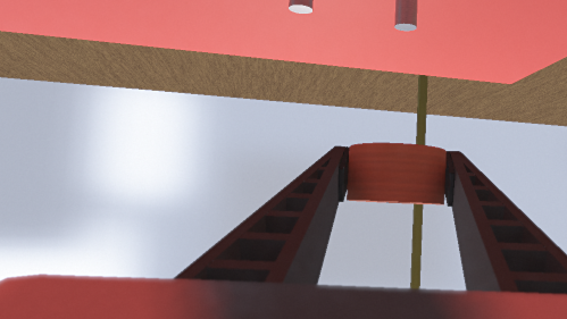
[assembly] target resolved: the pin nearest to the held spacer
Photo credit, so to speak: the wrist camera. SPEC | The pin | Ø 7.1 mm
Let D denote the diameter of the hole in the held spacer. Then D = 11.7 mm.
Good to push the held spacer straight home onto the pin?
Yes. It's lined up and straight, so slide it straight on.
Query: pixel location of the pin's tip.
(405, 27)
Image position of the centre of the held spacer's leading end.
(397, 148)
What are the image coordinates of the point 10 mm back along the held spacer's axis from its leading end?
(396, 180)
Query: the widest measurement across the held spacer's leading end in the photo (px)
97
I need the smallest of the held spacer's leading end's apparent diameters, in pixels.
11
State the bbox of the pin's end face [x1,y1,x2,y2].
[394, 23, 416, 31]
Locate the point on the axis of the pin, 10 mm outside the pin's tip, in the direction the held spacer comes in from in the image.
(404, 58)
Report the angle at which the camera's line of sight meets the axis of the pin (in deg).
71
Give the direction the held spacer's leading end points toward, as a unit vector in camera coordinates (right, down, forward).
[0.04, -0.99, 0.09]
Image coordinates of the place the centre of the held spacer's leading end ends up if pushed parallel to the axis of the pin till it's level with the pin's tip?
(402, 27)
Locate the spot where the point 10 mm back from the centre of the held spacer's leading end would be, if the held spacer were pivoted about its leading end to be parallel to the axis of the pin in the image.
(396, 180)
